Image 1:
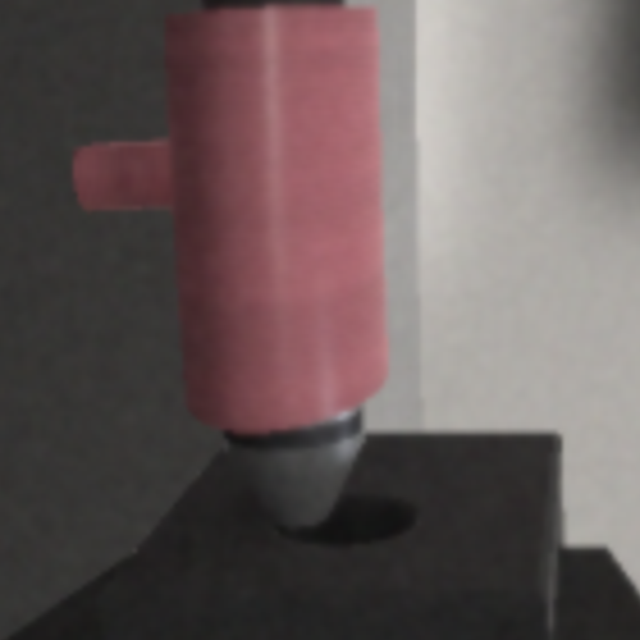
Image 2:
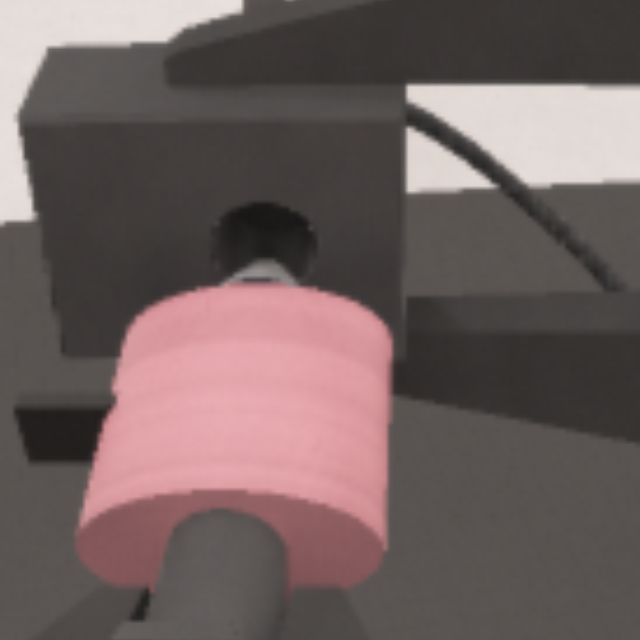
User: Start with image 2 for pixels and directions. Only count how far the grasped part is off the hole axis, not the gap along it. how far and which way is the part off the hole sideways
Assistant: 1 mm right
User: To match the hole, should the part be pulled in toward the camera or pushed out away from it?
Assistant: Pulled in
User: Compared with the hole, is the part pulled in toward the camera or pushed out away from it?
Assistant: Pushed out
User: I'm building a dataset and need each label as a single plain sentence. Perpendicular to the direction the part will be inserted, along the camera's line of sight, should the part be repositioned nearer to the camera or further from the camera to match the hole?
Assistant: It should be repositioned nearer to the camera.
